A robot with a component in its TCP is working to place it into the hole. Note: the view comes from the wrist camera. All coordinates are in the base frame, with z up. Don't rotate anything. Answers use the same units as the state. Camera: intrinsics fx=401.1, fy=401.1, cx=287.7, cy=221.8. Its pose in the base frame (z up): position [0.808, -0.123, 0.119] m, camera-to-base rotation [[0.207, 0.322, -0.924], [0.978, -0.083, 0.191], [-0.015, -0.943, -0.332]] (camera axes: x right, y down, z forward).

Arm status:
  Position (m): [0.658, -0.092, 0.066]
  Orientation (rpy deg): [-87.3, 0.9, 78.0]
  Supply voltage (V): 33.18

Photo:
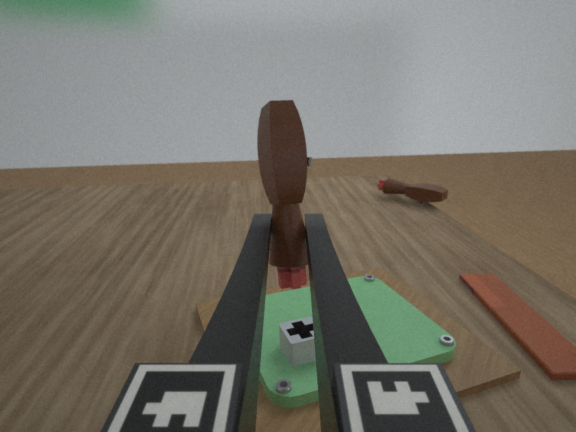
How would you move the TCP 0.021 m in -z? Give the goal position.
[0.658, -0.092, 0.045]

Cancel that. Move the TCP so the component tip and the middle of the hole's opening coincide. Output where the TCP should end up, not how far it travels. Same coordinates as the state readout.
[0.657, -0.088, 0.044]
